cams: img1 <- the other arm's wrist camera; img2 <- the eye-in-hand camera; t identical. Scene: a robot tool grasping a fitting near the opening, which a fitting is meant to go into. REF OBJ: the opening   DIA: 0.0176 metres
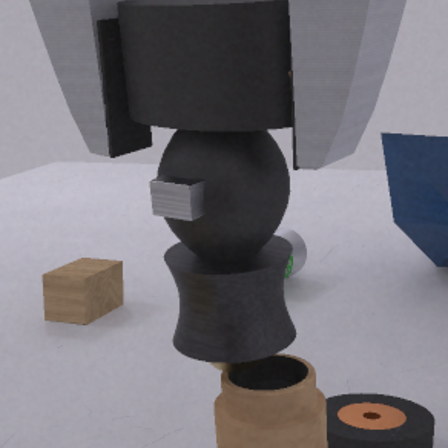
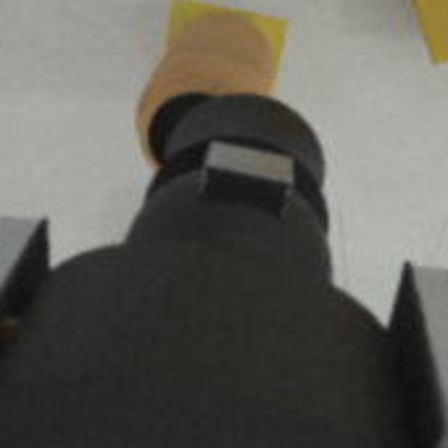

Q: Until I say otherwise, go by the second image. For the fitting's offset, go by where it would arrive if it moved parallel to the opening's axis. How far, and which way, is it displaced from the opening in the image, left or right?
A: 9 mm right
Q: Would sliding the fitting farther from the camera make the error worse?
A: Yes
